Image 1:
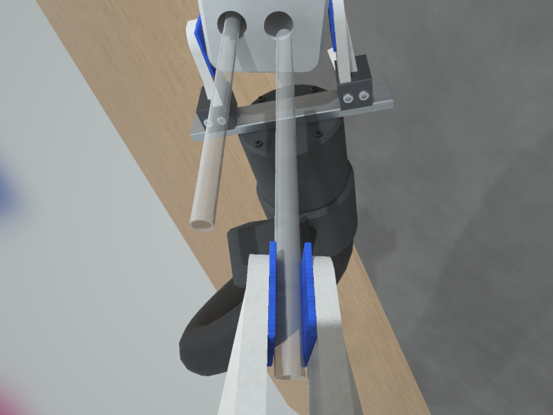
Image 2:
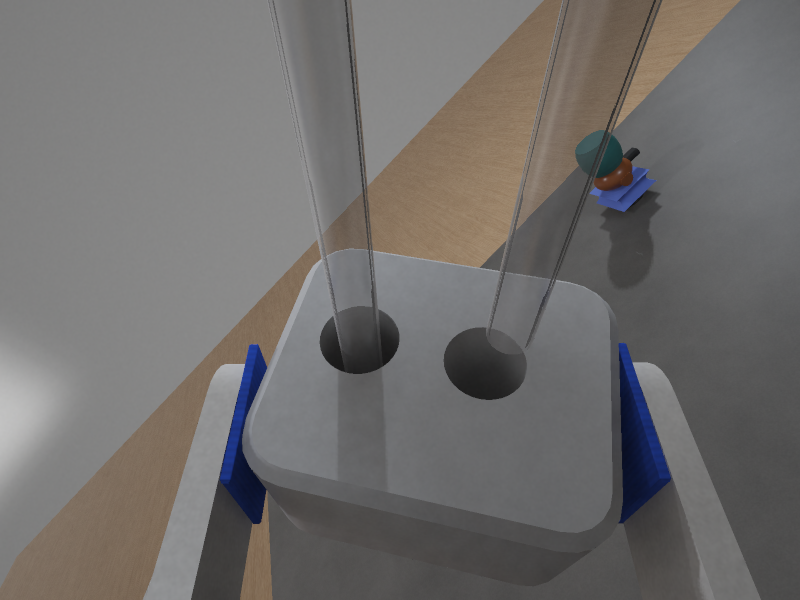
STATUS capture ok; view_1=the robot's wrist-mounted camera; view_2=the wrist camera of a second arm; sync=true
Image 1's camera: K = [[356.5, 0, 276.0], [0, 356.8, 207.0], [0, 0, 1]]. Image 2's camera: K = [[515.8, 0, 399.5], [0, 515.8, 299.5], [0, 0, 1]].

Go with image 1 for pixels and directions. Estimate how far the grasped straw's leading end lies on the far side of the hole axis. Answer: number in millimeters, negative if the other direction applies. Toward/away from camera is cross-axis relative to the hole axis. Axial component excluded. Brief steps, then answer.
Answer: Image 1: tip at (284, 36), hole at (278, 26)
Image 2: tip at (509, 334), hole at (485, 361)
Let g be the gap along the axis, d the offset away from image 1's camera, and s the offset to the right in image 1
s ≈ 2.5 mm
In image 1 it looks 3.9 mm out along the axis: 0.49 g + 0.87 d - 0.01 s = 3.9
In image 2 it looks 4.7 mm out along the axis: 0.51 g - 0.86 d + 0.07 s = 4.7
Solving: g = 8.5 mm, d = -0.2 mm
Answer: -0.2

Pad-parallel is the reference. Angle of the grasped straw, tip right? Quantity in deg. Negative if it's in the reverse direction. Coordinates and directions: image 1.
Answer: 0

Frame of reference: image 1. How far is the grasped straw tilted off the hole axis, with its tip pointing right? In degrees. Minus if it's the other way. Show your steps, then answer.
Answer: Tip at (284, 36)
50 mm back along its center line: (285, 116)
If it were straight, that would be at (284, 116)
The difference has a component of 1.1 px right
At about 2.86 px/mm, that's 1.1 / 2.86 = 0.4 mm
Its back end leans asin(0.4 / 50) = 0° that way
Answer: 0
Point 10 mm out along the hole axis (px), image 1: (278, 39)
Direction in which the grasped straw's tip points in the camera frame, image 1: [0.00, -0.83, 0.56]
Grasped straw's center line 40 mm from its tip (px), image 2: (589, 71)
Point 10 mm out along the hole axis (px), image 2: (493, 327)
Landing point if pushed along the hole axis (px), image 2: (501, 363)
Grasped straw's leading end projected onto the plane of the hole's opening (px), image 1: (284, 25)

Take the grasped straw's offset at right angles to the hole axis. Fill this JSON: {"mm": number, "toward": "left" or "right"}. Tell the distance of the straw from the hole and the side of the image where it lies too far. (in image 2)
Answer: {"mm": 2.5, "toward": "right"}

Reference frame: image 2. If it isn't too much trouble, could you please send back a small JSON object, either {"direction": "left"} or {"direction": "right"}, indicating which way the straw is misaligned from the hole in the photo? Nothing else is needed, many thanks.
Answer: {"direction": "right"}
